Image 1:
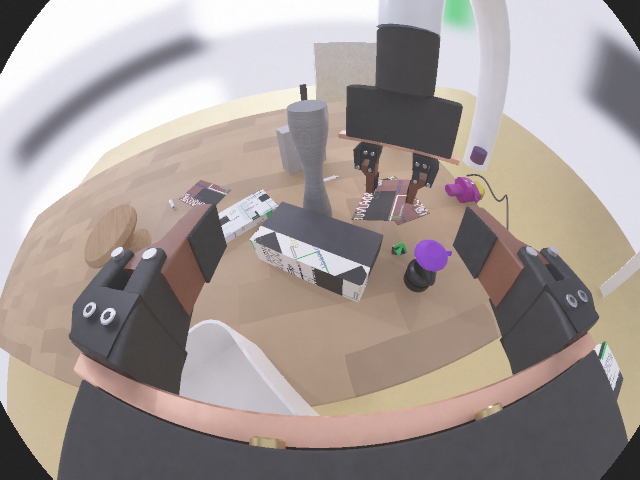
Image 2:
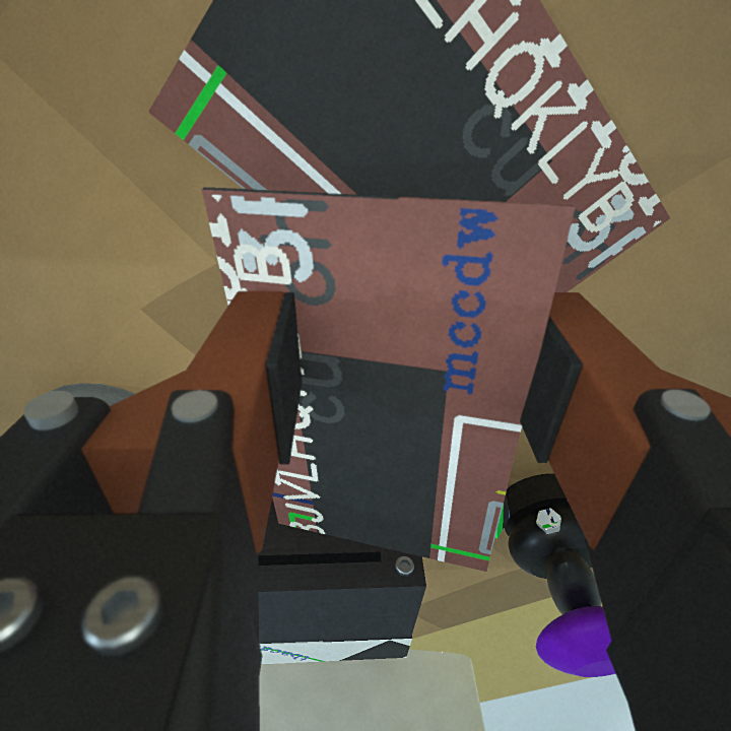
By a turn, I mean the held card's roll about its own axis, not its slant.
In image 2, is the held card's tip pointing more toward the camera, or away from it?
Away
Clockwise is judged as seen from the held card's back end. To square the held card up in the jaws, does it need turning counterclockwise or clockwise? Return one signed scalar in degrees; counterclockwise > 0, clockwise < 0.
16
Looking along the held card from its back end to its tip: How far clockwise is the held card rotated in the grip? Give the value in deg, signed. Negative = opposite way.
16
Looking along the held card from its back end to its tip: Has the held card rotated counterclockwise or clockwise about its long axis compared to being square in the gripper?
Clockwise
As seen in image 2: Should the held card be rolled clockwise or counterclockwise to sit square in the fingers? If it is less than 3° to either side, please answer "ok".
Counterclockwise
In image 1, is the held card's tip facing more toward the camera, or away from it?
Toward
